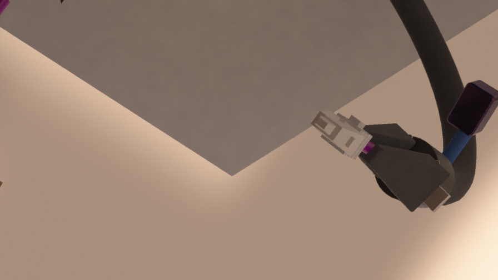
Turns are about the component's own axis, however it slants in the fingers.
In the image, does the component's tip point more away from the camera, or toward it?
Toward
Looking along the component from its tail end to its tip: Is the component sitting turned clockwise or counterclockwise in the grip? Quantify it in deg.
7.5 deg clockwise
